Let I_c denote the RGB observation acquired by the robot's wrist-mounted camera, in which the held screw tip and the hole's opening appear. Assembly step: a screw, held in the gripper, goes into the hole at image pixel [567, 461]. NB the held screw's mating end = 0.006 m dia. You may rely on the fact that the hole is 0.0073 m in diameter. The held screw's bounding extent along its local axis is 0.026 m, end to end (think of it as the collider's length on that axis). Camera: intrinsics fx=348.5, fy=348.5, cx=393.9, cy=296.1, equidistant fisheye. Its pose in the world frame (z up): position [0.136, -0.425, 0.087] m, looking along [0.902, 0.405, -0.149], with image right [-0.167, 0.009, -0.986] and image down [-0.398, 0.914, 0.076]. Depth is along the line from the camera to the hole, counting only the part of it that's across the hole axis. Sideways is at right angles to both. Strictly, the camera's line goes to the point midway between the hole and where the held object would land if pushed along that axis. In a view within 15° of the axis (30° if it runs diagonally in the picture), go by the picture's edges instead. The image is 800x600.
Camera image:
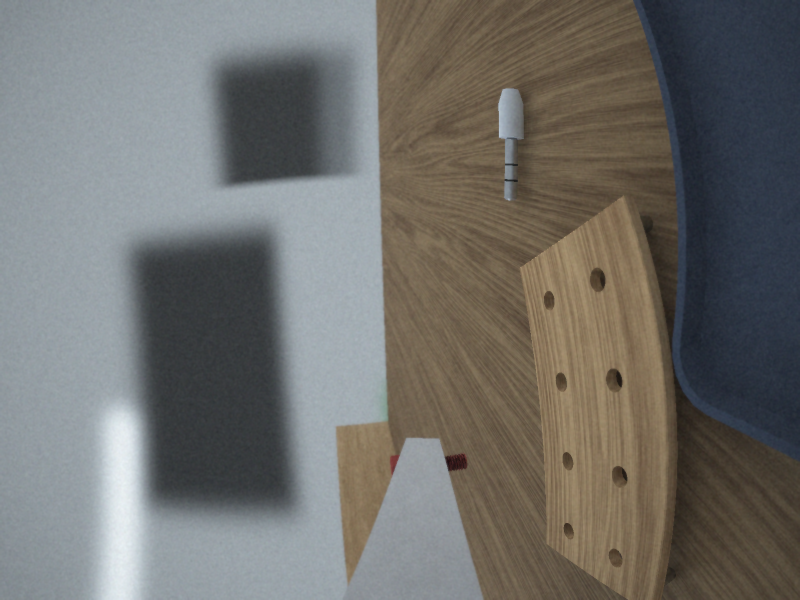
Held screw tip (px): (465, 461)
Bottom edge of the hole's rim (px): (569, 470)
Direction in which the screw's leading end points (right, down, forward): [0.99, -0.07, 0.08]
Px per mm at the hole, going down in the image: 2.6
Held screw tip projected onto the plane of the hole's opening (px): (555, 438)
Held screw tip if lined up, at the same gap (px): (474, 487)

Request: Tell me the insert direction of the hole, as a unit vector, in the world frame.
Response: [0.00, 0.00, -1.00]

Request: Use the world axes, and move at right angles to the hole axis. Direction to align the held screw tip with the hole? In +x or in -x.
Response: -x

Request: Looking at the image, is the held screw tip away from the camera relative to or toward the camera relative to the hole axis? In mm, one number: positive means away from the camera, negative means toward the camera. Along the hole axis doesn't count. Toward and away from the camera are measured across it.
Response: 4.6

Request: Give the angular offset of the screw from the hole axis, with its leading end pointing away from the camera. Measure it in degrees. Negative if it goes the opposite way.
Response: -3.4

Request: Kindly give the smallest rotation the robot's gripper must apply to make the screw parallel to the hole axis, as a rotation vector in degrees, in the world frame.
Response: [2, -4, 0]
